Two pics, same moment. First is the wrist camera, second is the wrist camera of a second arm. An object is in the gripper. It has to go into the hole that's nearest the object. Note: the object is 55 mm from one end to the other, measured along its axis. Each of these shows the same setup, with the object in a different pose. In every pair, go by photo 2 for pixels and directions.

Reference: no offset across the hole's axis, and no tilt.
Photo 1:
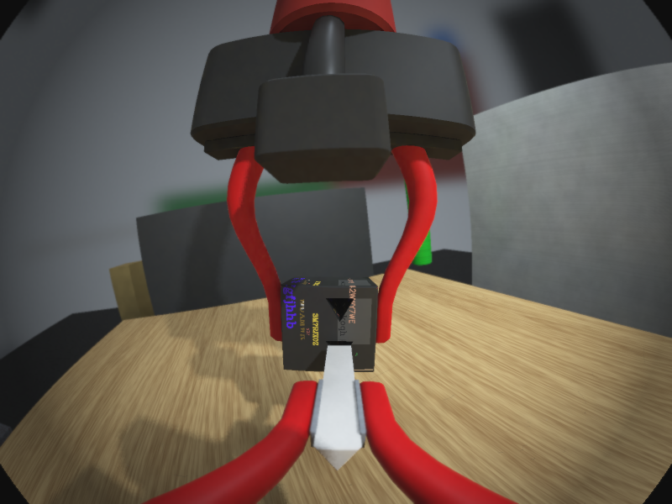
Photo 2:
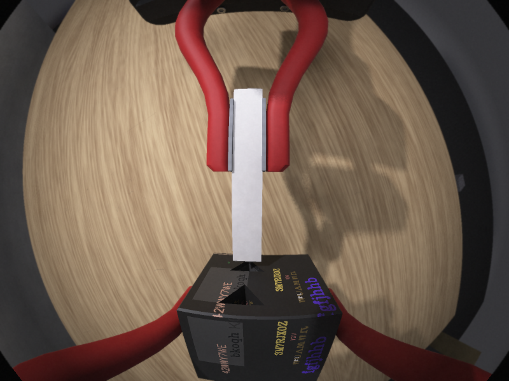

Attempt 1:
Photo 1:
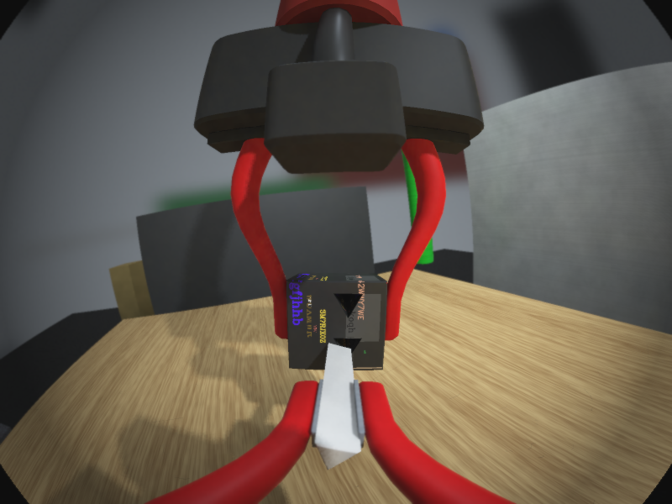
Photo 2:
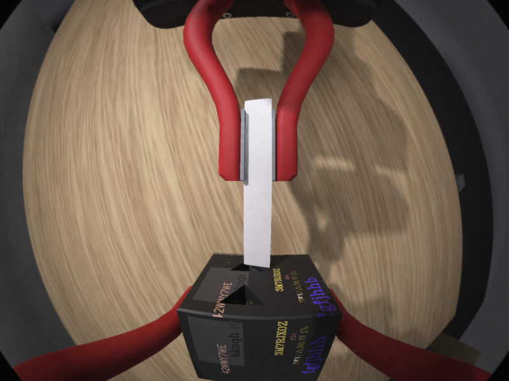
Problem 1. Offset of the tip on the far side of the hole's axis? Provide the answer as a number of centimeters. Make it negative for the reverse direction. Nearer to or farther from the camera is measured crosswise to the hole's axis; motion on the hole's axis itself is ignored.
+0.22
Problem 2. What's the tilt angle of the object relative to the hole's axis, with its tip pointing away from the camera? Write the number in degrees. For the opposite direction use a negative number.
0
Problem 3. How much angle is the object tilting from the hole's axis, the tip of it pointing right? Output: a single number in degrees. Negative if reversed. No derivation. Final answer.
0
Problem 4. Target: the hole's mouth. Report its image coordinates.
(247, 266)

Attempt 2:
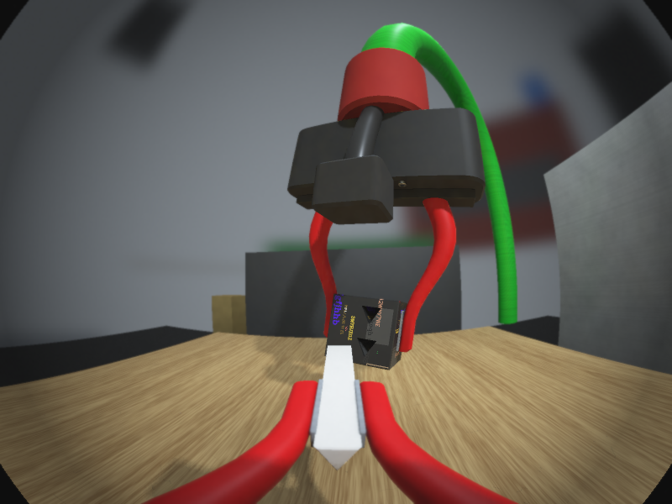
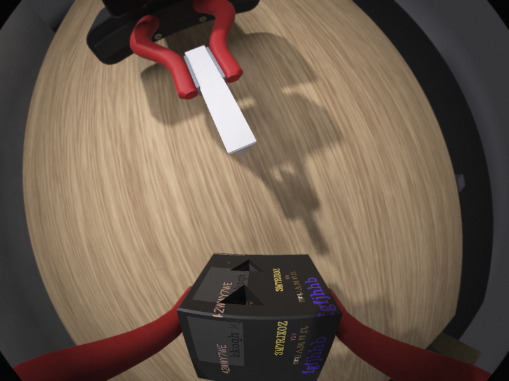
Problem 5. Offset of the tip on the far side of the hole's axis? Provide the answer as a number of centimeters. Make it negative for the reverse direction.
-0.16
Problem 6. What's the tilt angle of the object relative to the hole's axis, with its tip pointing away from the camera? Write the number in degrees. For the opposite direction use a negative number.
-15
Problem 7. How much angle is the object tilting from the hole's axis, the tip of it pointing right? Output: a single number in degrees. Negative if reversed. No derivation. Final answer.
+24
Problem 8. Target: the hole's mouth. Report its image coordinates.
(247, 266)

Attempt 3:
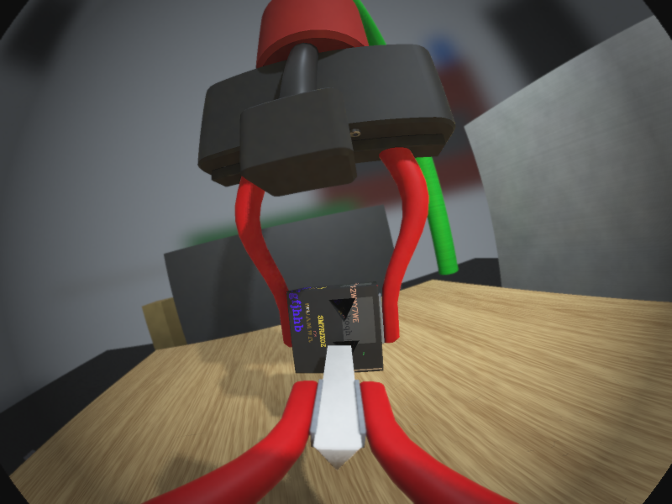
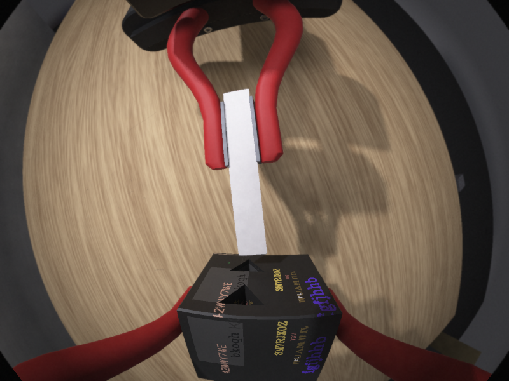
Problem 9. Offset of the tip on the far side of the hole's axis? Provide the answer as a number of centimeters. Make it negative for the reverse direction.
-0.07
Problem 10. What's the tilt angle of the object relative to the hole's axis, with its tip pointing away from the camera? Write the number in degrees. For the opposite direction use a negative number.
-6
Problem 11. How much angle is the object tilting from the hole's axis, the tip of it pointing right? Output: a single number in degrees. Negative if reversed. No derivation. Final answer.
+6
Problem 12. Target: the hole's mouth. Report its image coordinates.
(247, 266)

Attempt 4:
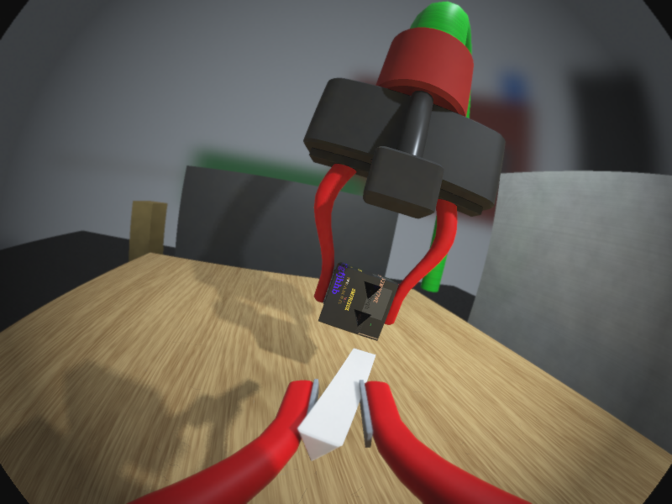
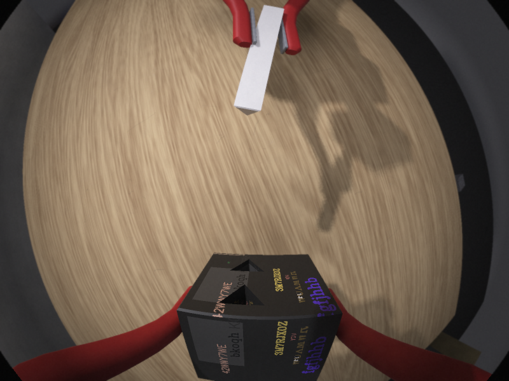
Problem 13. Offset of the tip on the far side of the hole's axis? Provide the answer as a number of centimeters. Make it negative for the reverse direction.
+0.32
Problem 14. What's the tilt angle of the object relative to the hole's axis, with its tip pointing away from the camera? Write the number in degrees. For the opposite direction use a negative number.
+1
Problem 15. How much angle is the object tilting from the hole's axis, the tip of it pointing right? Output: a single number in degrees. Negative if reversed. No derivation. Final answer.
-11
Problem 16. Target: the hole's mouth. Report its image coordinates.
(247, 266)
